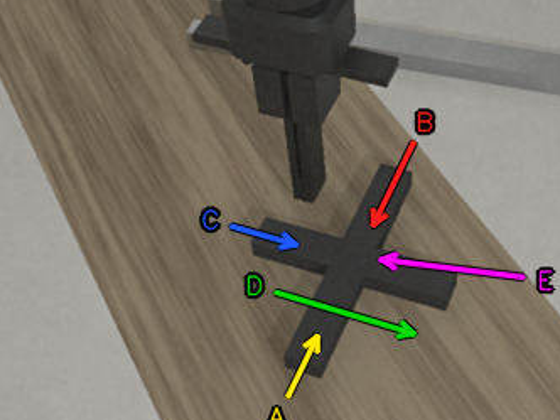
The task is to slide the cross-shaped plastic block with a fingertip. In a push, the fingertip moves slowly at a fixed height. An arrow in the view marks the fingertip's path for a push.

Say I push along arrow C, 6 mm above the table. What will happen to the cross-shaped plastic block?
It slides along with almost no turn.
